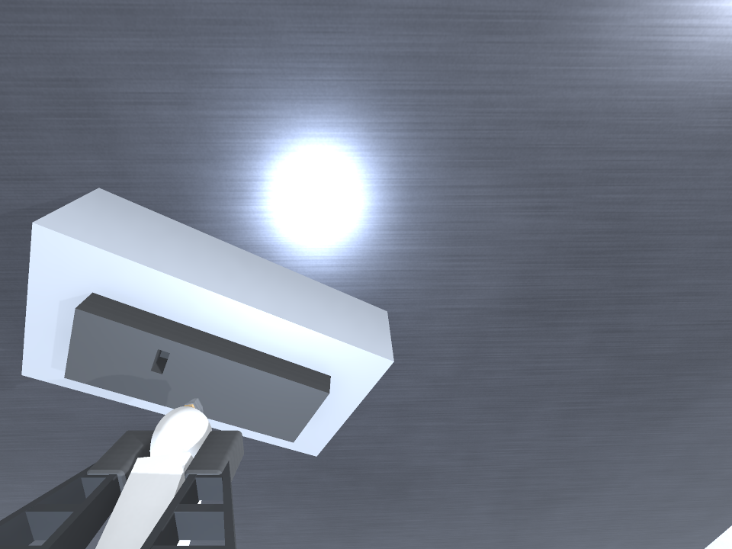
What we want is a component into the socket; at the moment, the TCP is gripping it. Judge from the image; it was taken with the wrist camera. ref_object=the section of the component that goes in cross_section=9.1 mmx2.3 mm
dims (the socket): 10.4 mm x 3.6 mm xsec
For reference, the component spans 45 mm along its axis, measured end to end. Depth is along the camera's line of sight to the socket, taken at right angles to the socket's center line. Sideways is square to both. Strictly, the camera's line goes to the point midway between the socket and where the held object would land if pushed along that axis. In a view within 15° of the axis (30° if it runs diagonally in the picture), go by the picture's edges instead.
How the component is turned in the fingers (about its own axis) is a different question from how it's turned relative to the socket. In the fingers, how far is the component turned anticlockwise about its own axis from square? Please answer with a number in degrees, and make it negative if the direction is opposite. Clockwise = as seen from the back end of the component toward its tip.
4

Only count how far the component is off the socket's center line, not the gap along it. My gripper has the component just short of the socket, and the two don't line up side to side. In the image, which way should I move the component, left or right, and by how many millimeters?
Left, 15.3 mm

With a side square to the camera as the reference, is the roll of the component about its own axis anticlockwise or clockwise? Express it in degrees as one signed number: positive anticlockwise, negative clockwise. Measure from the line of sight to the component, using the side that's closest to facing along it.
30

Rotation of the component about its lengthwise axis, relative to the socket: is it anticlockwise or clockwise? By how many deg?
33° anticlockwise

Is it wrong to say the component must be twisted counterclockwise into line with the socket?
Yes

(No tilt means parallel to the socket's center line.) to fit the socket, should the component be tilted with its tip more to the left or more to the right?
right
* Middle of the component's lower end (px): (198, 402)
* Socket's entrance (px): (160, 362)
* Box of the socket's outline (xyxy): [150, 349, 170, 374]
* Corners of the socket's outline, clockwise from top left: (157, 349), (170, 353), (162, 374), (150, 370)
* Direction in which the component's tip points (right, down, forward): [-0.08, -0.55, 0.83]
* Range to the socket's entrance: 13.0 cm
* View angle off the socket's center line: 52°
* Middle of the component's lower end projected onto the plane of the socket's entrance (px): (211, 374)
